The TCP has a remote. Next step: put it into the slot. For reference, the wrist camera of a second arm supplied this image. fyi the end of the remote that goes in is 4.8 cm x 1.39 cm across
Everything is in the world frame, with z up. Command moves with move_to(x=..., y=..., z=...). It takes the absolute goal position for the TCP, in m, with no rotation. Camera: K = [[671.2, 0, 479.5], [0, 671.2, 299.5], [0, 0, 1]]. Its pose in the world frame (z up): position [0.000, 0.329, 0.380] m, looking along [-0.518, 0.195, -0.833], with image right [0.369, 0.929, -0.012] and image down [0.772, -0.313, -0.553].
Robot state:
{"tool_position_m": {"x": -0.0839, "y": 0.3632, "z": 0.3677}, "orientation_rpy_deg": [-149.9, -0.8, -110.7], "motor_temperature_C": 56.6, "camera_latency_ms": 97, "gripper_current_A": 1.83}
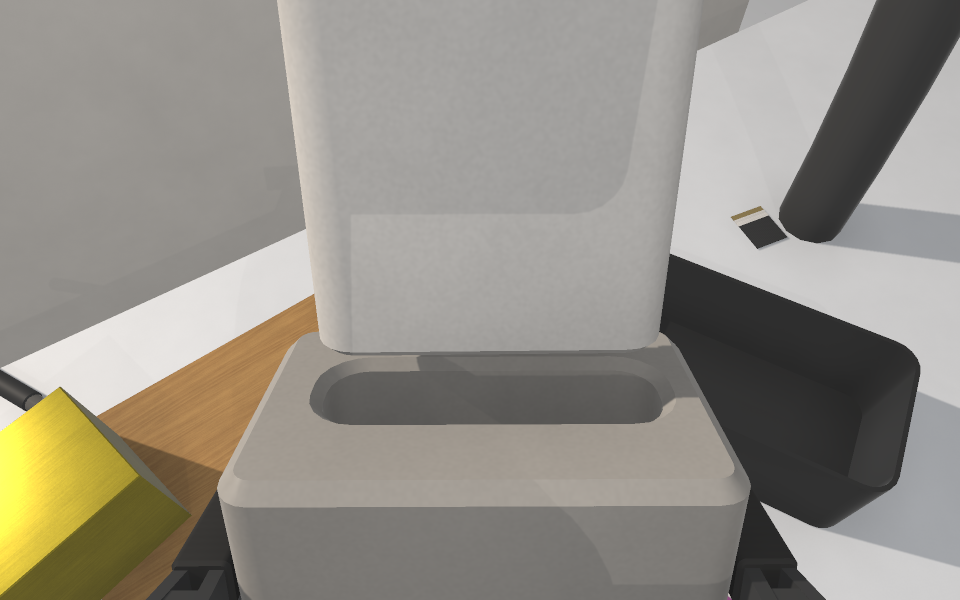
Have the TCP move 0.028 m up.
move_to(x=-0.0839, y=0.3632, z=0.3957)
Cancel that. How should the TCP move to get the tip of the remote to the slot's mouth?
move_to(x=-0.0777, y=0.3611, z=0.3635)
